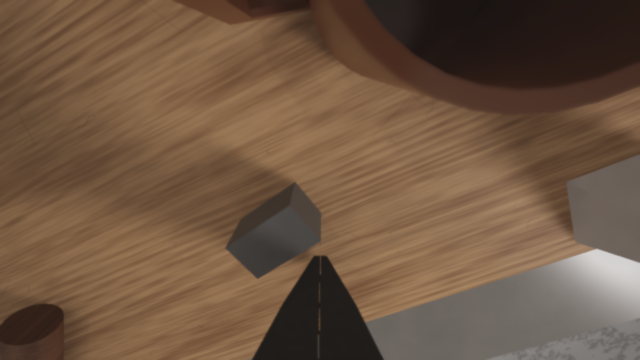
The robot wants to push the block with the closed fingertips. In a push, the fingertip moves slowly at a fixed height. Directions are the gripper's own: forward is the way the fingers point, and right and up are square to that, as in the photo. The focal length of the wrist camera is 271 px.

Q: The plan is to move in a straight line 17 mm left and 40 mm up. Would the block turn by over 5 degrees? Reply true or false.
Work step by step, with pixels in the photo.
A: The push goes from (320, 265) to (287, 200).
In the photo, it goes mostly up.
The center of mass is at (276, 229). Projected to the push's height, it's at (279, 221).
The push's line passes right of the center of mass.
Pushing up, right of the center of mass, turns it counterclockwise.
Answer: true

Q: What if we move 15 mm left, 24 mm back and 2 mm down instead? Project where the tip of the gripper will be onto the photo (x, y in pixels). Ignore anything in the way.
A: (287, 301)

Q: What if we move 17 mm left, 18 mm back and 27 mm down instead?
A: (288, 328)
